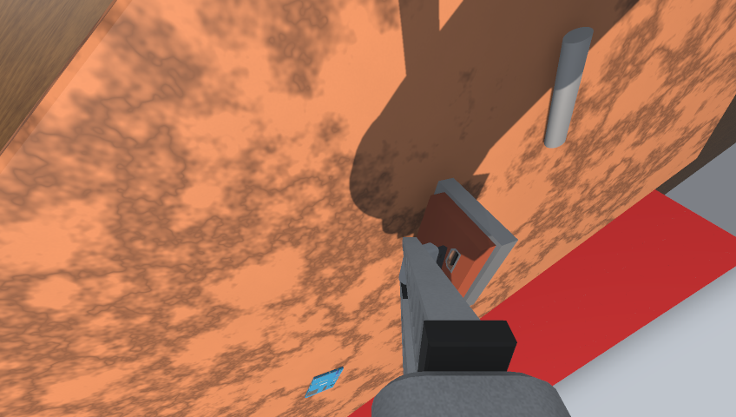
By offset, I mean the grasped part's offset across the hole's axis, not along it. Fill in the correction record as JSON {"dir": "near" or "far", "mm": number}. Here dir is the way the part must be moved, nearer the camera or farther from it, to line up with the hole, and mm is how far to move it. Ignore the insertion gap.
{"dir": "far", "mm": 9.1}
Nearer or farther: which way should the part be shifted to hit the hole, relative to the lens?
Farther
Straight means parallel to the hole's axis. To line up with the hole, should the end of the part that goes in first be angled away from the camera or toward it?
toward
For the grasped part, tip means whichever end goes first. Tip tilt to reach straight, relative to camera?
15° toward the camera.
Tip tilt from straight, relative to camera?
15° away from the camera.
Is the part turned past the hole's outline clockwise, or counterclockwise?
counterclockwise
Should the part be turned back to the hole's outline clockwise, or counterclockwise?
clockwise
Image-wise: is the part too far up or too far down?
Too far up
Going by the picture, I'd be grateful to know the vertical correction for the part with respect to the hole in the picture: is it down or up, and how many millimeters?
Down, 3.2 mm
